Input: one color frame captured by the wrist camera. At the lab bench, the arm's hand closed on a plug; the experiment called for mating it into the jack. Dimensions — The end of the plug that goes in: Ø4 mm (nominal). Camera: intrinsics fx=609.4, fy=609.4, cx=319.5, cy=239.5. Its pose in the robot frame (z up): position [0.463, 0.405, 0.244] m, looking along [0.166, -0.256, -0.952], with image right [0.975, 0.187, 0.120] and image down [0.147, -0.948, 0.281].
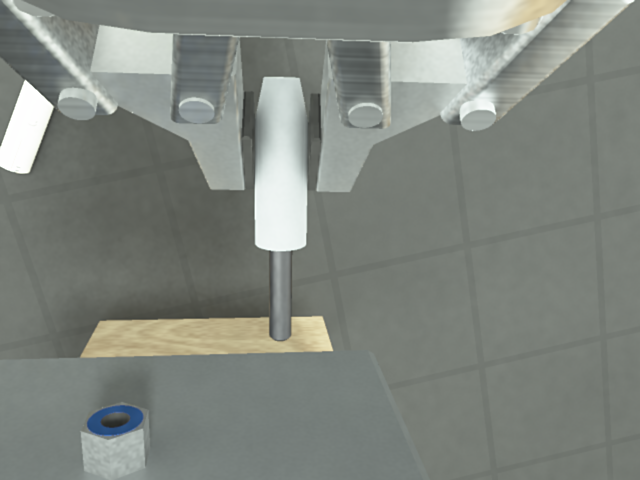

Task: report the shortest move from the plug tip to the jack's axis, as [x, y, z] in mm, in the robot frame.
[-26.3, -4.2, 13.6]

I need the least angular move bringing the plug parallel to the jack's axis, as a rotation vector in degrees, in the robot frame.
[0, 0, 0]

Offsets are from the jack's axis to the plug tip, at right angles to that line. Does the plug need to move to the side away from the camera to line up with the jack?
No

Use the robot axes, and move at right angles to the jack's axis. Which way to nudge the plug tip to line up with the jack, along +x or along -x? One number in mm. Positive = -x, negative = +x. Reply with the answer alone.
26

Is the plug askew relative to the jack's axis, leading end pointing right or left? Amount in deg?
right, 1°

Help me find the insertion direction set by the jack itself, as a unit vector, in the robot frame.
[0.16, -0.99, 0.00]

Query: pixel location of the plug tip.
(280, 338)

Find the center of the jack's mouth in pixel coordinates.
(115, 420)

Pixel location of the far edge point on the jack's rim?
(117, 412)

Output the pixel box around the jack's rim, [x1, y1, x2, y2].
[100, 412, 130, 428]

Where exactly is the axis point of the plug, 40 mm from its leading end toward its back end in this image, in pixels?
(281, 113)

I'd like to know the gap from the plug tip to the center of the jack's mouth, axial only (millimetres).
7 mm

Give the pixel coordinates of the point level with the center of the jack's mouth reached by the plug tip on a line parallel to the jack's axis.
(279, 372)
